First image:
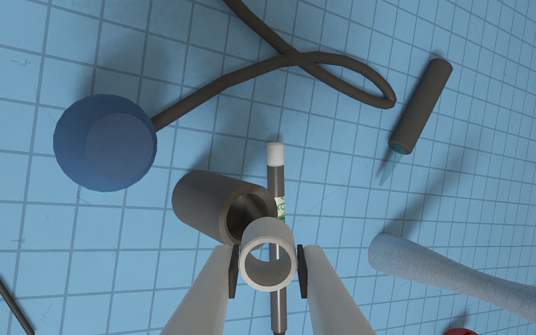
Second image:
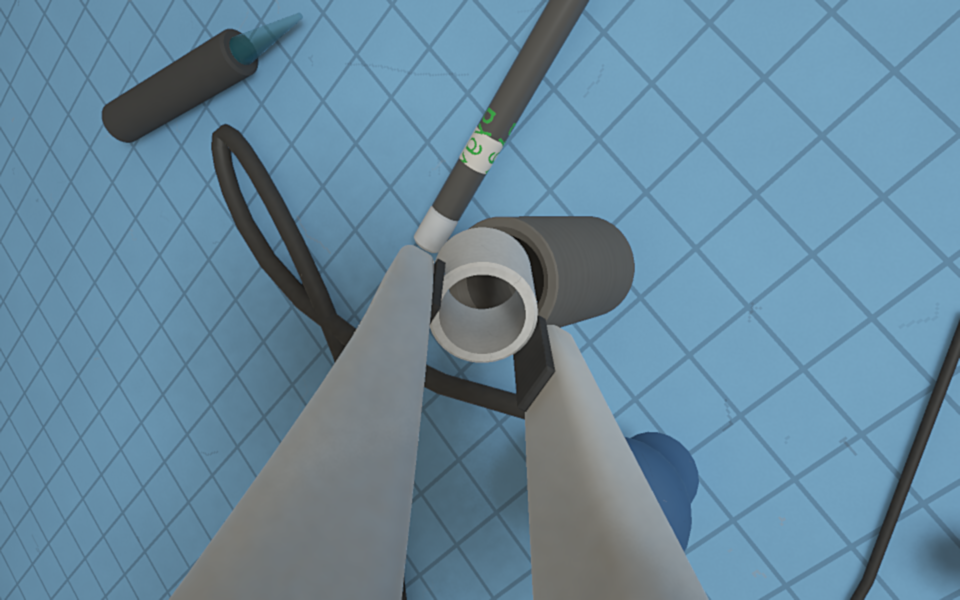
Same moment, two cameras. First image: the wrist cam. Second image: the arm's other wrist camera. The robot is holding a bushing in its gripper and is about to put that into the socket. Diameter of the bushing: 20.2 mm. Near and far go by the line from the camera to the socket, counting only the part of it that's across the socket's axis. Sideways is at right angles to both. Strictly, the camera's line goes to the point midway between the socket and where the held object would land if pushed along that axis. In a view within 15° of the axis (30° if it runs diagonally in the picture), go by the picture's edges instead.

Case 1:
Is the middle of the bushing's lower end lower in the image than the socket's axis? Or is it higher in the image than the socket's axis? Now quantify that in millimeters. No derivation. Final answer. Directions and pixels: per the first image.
5.9 mm lower
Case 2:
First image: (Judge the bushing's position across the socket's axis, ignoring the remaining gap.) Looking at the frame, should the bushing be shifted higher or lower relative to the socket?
Higher
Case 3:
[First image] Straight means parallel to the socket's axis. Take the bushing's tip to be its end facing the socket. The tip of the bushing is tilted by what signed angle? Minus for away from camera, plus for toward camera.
-29°
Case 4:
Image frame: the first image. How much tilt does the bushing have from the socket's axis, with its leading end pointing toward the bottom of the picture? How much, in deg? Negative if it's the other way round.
-18
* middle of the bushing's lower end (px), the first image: [268, 242]
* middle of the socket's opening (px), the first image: [250, 218]
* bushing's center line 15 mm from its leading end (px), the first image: [268, 257]
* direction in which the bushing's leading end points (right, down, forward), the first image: [0.00, -0.20, 0.98]
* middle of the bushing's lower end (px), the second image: [482, 274]
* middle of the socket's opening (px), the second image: [500, 279]
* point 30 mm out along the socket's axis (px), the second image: [426, 290]
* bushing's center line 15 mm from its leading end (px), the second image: [482, 302]
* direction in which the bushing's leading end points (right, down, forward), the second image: [0.00, -0.39, 0.92]
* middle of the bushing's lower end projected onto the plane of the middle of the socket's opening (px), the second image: [520, 269]
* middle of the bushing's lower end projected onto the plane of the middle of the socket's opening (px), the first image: [244, 231]
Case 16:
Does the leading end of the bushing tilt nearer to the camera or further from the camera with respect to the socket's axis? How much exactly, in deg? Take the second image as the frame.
28° further
